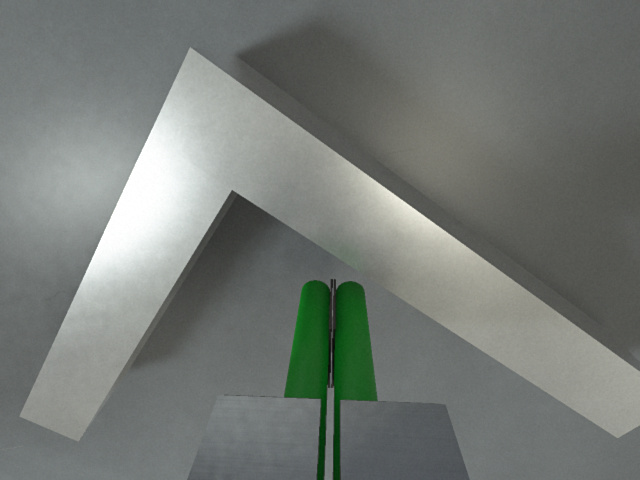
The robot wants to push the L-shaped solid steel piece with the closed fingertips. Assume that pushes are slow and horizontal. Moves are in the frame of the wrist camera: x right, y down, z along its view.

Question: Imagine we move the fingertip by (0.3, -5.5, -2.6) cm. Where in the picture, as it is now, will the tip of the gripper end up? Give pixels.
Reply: (349, 91)

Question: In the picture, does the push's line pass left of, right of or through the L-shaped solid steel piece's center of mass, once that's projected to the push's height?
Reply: Right of it

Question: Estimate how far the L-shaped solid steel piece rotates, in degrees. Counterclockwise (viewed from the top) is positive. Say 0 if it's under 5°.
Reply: 19

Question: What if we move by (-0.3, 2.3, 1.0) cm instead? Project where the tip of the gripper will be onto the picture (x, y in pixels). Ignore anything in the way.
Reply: (323, 369)

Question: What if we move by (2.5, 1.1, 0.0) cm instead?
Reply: (415, 342)
